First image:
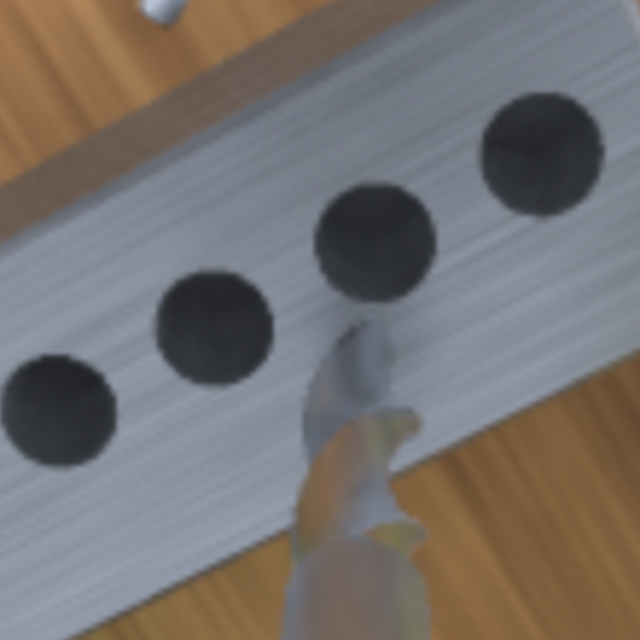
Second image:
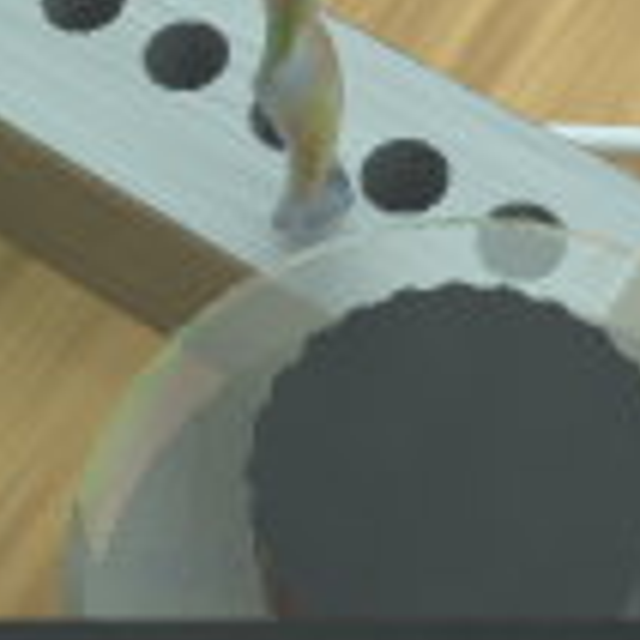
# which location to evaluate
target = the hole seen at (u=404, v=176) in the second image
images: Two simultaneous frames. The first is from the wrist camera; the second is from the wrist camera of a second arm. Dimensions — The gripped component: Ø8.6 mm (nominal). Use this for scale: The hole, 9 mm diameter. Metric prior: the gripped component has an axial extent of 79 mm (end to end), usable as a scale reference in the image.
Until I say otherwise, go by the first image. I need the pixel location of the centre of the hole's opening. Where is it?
(375, 243)
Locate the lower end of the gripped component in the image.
(364, 371)
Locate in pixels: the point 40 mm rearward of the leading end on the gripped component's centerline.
(357, 576)
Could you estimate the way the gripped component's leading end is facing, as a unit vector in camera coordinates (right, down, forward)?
[0.02, -0.47, 0.88]
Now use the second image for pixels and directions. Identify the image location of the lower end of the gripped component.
(312, 210)
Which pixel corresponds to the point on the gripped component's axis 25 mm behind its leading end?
(291, 53)
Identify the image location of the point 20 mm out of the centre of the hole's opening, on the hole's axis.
(395, 55)
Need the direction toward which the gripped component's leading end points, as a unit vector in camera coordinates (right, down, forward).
[0.06, 0.67, 0.74]
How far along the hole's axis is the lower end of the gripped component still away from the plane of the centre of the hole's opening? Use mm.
0.2 mm
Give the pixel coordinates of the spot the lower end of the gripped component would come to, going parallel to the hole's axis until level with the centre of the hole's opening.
(313, 211)
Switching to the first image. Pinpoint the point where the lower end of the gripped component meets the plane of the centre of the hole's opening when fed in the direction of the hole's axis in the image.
(364, 371)
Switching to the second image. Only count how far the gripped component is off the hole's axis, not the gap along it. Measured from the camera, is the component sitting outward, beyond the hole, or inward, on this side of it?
Inward
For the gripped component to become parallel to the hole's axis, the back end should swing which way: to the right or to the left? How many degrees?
0°
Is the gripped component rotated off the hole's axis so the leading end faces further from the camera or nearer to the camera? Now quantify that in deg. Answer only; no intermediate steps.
Nearer, 1°
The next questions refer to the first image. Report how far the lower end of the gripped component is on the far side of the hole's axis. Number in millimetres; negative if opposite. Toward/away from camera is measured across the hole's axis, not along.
+9.6
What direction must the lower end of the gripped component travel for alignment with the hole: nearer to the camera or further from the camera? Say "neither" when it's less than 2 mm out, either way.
Nearer
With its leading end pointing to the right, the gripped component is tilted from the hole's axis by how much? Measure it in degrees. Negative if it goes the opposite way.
+1
